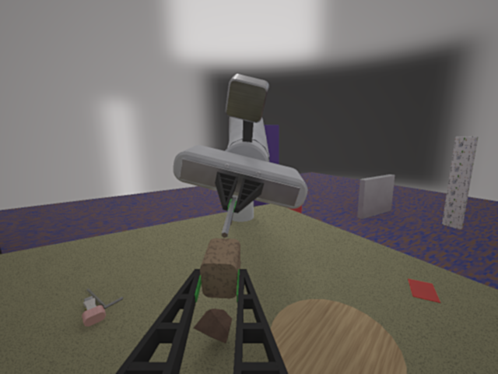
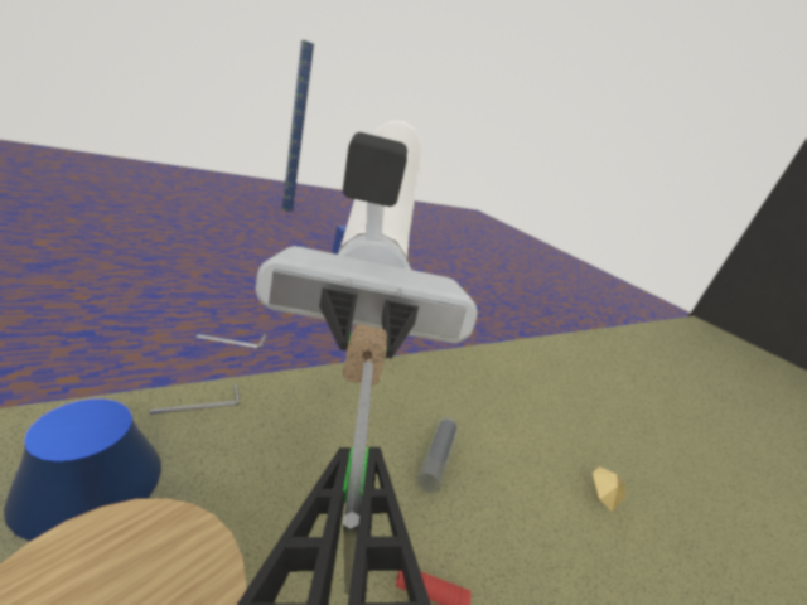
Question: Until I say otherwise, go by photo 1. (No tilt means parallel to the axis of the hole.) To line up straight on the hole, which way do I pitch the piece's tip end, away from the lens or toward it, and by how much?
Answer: Away from the lens, 8°
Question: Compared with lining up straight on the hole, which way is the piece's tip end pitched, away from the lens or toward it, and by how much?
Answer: Toward the lens, 8°
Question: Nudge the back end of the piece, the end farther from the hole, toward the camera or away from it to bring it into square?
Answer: Toward the camera
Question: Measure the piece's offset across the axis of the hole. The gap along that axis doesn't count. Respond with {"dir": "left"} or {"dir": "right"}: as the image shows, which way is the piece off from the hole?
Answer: {"dir": "left"}
